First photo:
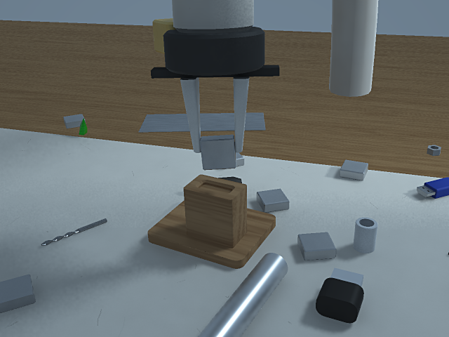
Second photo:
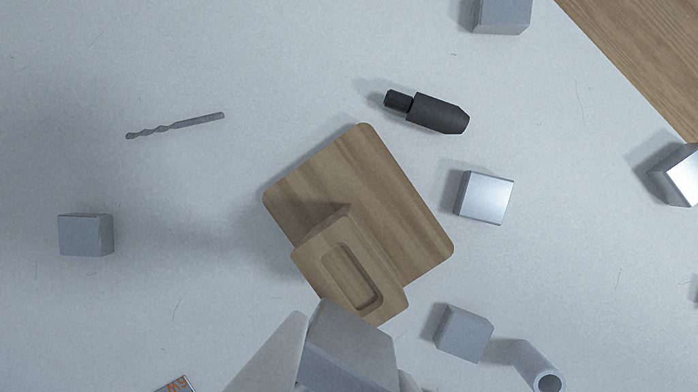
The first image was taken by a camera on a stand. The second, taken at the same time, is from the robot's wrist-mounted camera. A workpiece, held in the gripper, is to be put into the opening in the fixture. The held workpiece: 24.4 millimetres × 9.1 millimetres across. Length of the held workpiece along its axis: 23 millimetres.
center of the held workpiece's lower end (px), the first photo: (219, 167)
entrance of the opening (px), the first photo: (215, 186)
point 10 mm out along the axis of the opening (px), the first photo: (214, 174)
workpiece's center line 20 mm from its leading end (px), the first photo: (217, 141)
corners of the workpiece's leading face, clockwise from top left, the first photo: (204, 165), (235, 164), (235, 168), (203, 170)
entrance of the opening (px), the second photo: (349, 280)
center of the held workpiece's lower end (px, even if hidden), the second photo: (351, 328)
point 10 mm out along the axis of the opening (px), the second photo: (348, 292)
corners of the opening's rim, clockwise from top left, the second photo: (317, 260), (340, 244), (380, 300), (357, 315)
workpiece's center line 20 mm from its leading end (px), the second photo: (344, 378)
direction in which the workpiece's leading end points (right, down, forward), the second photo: [0.08, -0.03, 1.00]
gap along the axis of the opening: 18.8 mm
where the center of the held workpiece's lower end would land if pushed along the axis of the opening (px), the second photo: (353, 297)
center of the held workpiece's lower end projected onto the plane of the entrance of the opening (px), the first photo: (220, 189)

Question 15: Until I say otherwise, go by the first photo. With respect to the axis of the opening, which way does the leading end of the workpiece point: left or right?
right

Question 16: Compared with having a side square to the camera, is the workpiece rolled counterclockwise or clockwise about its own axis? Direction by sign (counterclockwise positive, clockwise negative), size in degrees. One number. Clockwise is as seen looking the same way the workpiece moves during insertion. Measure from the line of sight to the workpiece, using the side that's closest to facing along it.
-6

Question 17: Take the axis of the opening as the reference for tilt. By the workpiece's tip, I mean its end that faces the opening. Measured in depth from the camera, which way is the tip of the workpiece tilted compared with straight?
Toward the camera

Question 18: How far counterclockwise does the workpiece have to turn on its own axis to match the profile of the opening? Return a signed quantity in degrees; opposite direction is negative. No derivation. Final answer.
-25

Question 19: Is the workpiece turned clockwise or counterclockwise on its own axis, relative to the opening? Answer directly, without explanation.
counterclockwise

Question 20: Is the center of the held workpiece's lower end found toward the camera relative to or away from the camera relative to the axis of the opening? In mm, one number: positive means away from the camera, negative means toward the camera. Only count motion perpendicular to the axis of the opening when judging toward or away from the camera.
-5.5

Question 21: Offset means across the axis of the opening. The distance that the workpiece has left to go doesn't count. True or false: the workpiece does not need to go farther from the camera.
False
